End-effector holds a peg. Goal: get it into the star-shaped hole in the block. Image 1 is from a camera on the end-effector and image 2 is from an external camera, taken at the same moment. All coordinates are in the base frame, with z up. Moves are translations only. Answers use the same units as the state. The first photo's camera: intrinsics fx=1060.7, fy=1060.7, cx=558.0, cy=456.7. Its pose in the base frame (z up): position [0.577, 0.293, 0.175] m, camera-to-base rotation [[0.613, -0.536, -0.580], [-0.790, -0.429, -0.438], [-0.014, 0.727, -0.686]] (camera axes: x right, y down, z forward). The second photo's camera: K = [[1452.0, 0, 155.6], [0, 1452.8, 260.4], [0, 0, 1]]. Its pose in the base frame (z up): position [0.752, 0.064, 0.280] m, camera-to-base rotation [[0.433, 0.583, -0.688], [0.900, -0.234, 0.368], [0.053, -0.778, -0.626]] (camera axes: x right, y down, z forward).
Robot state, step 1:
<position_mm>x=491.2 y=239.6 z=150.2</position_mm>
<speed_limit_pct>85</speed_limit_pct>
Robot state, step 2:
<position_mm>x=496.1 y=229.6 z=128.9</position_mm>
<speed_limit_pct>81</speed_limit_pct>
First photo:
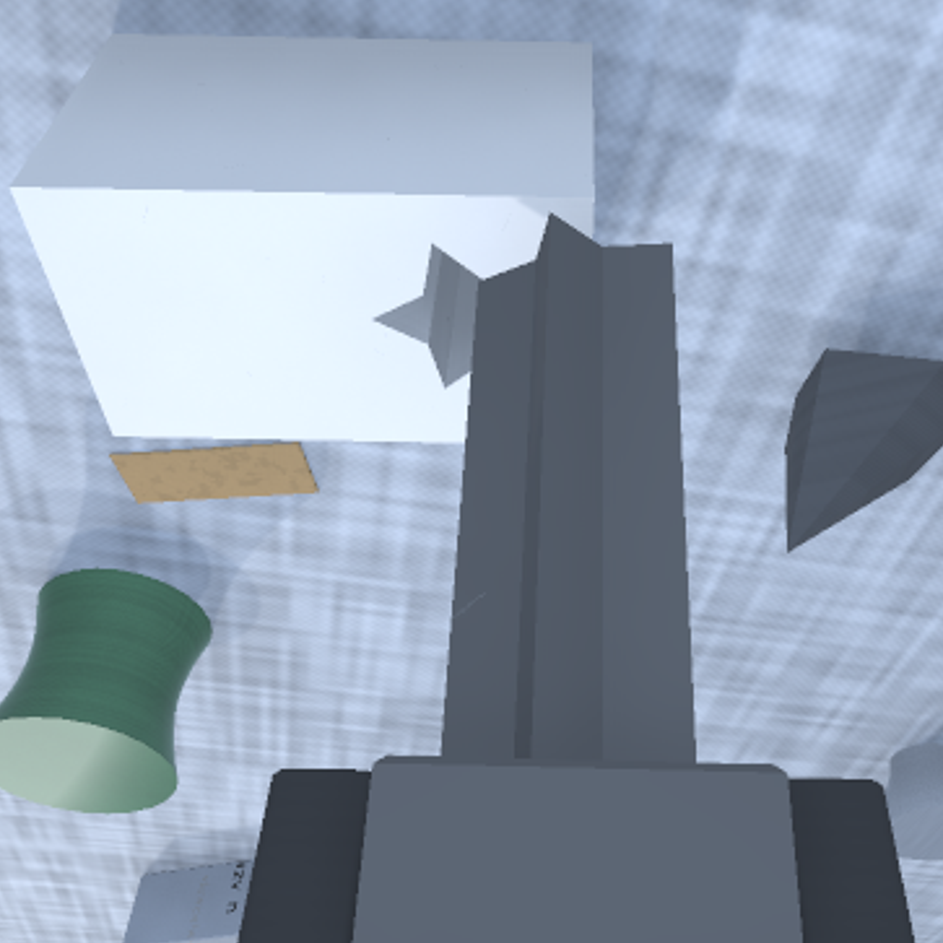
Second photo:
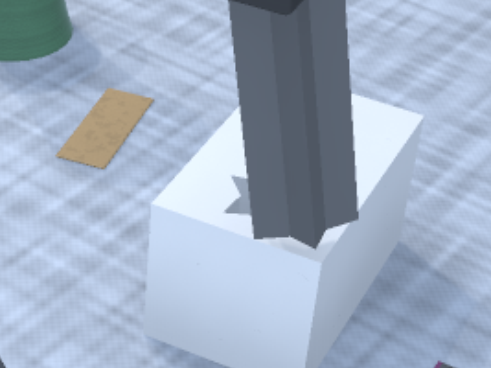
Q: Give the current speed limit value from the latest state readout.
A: 81%
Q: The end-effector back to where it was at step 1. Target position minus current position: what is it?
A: x=-4.9 y=10.0 z=21.3
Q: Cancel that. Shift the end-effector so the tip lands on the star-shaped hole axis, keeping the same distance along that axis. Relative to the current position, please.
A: x=-22.4 y=4.4 z=0.0
